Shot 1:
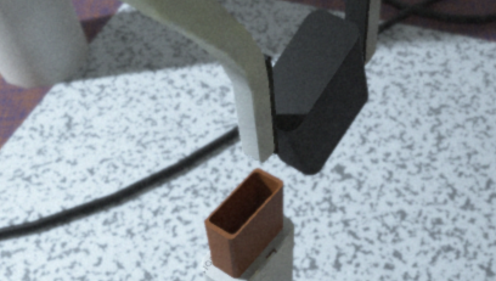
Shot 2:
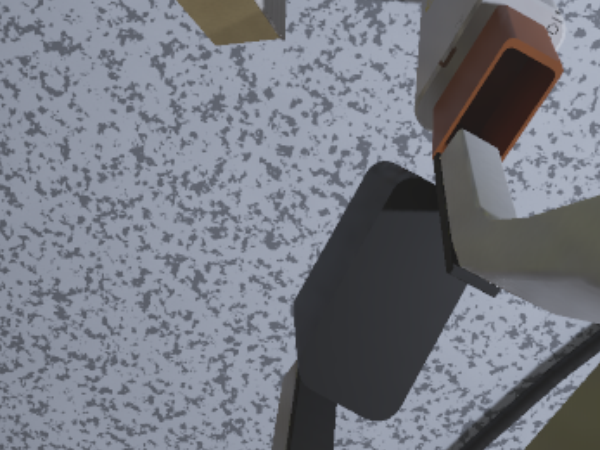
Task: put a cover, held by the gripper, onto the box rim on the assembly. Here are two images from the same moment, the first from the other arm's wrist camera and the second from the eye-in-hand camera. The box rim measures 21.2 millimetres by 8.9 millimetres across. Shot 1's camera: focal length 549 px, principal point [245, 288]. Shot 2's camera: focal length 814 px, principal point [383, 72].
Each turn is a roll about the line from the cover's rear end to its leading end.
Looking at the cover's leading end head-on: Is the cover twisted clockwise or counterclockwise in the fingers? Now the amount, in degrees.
Clockwise, 1°
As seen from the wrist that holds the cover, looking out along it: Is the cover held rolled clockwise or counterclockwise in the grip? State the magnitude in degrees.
Counterclockwise, 1°
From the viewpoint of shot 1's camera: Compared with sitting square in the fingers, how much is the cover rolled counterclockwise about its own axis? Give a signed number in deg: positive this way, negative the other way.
1
